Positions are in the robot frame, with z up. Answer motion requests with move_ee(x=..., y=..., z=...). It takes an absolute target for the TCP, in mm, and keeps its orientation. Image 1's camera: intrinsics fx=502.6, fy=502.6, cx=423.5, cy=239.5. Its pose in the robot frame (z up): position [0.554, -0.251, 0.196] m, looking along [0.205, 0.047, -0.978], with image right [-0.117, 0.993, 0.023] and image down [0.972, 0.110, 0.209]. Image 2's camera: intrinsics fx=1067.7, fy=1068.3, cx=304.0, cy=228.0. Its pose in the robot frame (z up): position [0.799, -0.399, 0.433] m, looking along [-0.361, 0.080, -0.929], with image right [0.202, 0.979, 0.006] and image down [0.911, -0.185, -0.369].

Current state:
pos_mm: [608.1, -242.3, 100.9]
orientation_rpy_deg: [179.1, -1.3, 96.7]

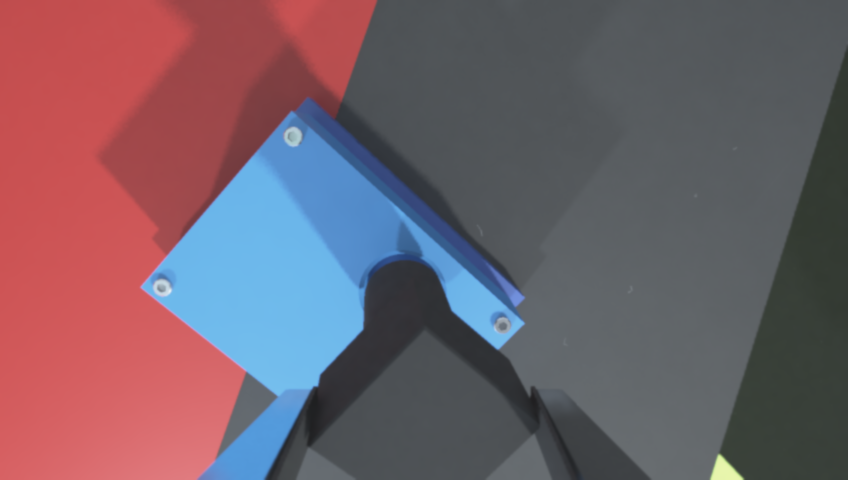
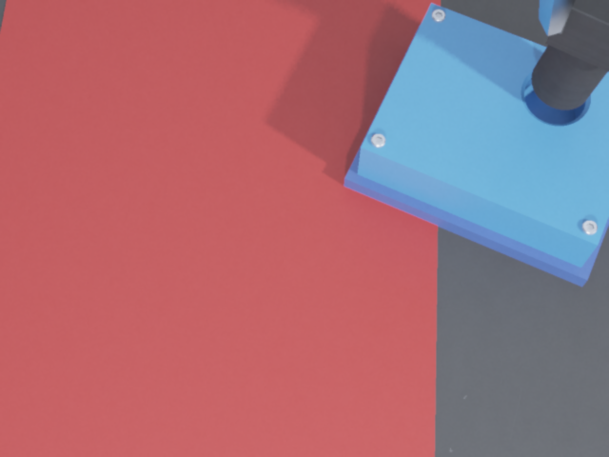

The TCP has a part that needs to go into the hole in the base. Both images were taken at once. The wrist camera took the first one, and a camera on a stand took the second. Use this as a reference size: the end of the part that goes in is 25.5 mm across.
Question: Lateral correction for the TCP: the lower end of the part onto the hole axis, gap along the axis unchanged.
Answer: move_ee(x=609.4, y=-242.7, z=100.9)

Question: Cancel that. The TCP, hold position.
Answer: move_ee(x=608.1, y=-242.3, z=100.9)
